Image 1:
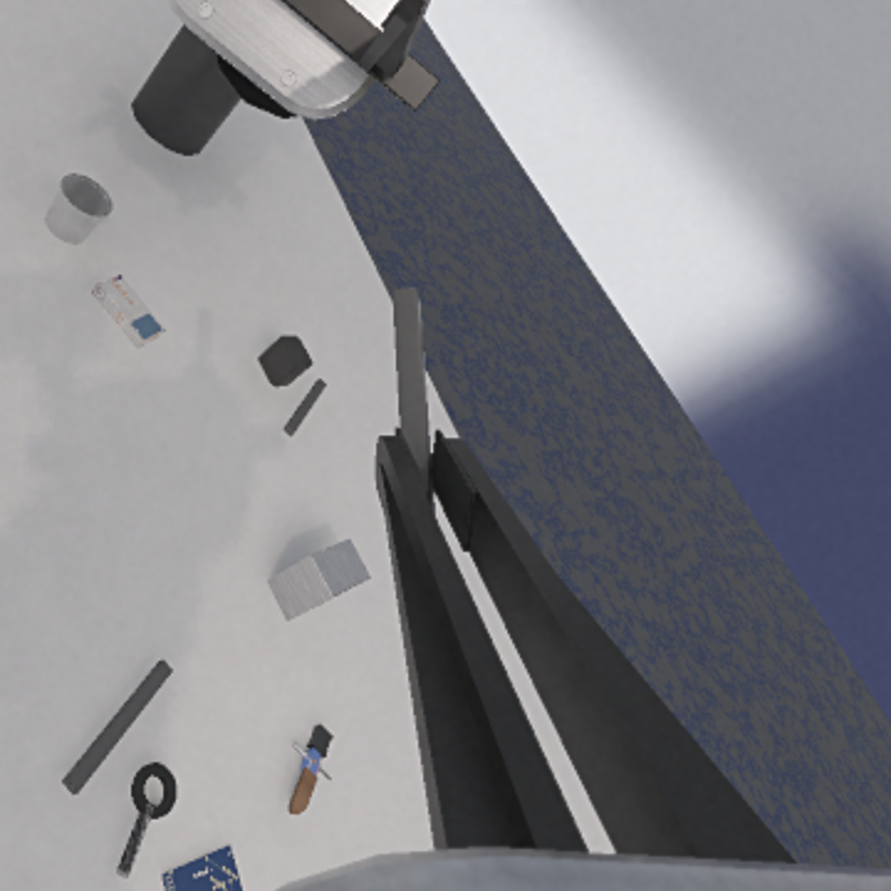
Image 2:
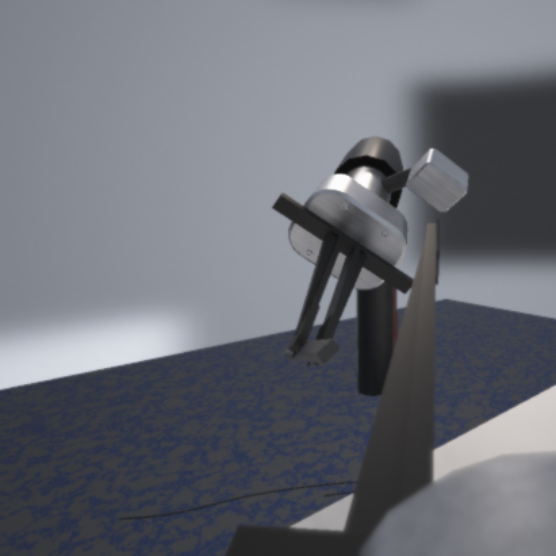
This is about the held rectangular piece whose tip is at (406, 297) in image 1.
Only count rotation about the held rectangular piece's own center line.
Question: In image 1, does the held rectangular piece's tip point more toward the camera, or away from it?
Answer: away

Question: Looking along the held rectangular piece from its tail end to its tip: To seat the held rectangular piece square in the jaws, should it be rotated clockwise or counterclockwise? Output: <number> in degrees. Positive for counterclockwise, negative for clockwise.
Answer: -19
